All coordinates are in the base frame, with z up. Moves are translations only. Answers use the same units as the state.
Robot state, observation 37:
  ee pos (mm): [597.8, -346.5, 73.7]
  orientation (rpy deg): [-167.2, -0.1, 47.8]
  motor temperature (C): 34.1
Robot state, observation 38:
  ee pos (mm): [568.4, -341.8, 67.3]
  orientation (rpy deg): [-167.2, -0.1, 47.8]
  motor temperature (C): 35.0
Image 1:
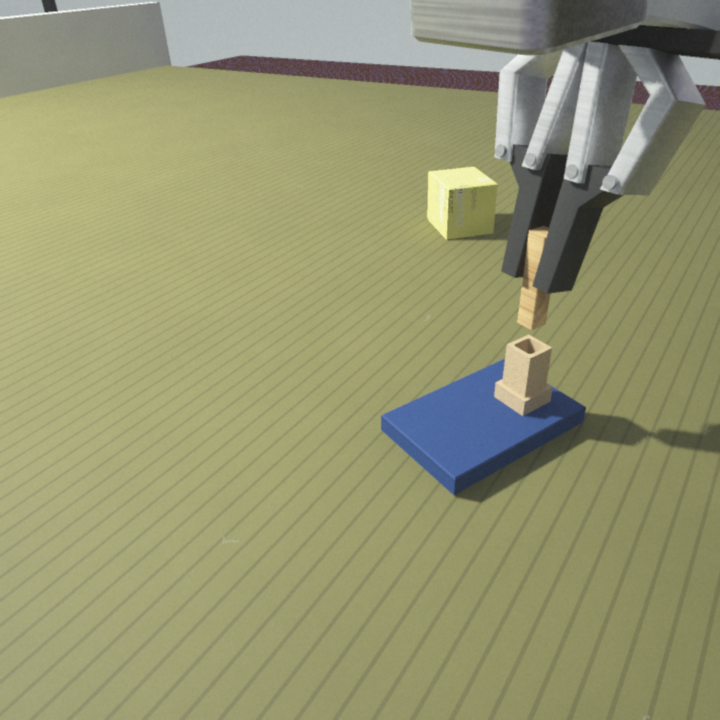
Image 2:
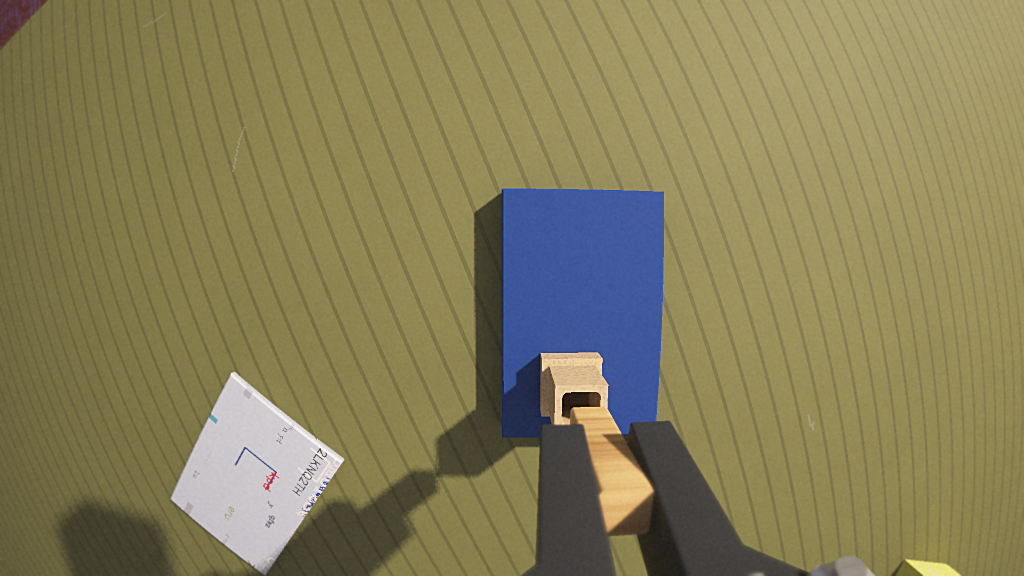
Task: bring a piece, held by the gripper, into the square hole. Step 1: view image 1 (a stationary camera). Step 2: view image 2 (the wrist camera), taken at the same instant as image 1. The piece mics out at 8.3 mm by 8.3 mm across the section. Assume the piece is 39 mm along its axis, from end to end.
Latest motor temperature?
35.0 C
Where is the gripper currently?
[568.4, -341.8, 67.3]
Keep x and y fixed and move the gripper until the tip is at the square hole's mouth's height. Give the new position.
[568.4, -341.8, 56.2]
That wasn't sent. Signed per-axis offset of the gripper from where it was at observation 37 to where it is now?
[-29.4, 4.7, -6.4]
